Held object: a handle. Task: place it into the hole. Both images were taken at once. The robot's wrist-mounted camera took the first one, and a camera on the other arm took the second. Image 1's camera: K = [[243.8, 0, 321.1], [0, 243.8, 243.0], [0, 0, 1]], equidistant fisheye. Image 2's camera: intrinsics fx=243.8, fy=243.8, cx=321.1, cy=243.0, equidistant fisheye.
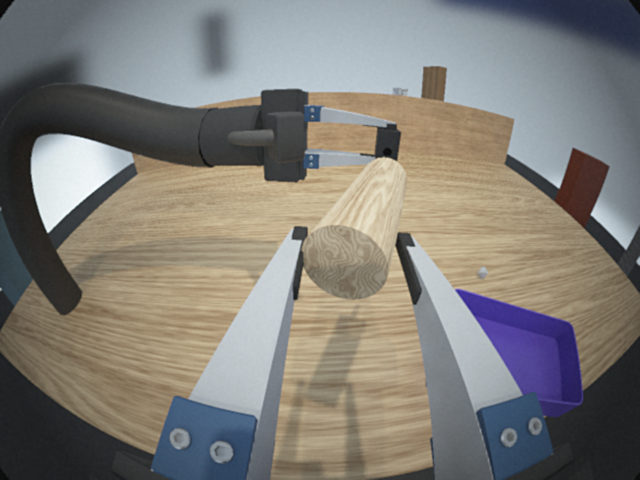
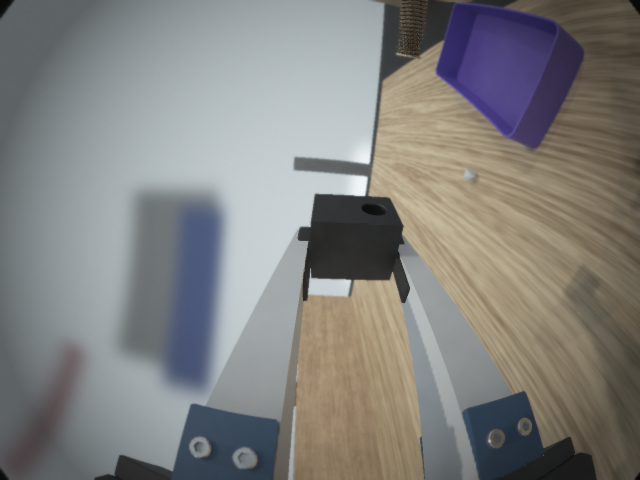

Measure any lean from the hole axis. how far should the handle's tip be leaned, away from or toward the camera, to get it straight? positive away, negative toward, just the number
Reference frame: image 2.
-12°

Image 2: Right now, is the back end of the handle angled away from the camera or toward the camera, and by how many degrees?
Toward the camera, 12 degrees

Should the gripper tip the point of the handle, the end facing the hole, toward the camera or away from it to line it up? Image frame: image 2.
Toward the camera

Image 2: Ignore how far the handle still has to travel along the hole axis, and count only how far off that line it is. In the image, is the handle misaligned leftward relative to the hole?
No

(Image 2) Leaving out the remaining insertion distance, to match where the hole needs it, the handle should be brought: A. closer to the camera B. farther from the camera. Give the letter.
B

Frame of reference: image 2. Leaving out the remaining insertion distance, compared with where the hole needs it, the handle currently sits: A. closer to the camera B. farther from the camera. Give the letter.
A

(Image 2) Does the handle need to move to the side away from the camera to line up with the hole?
Yes

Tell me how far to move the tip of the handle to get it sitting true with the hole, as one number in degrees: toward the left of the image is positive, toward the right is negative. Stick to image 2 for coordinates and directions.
-3°

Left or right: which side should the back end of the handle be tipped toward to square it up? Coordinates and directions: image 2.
Left

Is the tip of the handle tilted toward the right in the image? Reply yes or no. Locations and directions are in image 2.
no
